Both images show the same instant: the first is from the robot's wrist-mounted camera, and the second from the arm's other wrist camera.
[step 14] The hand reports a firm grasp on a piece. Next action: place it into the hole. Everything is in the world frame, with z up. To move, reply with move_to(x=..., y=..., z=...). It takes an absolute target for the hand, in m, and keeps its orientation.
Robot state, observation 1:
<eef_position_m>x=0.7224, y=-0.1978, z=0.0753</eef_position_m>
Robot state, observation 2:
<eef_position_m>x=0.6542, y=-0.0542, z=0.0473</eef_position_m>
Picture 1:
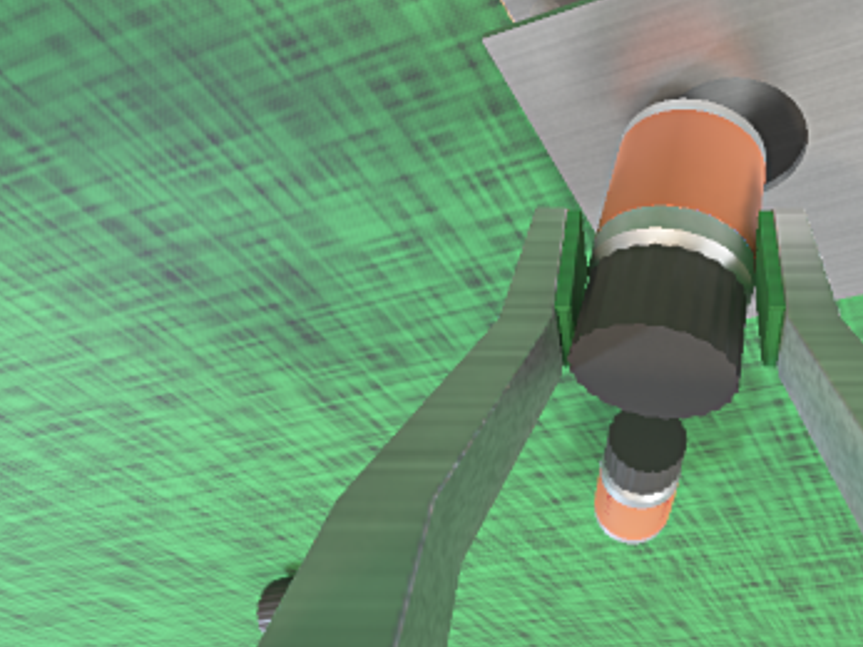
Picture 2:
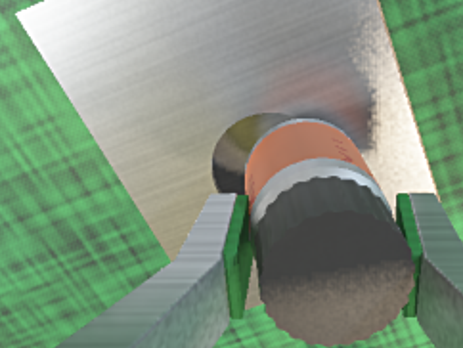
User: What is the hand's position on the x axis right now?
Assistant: 0.6542
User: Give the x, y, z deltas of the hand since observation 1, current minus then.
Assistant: x=-0.0682, y=0.1436, z=-0.0280
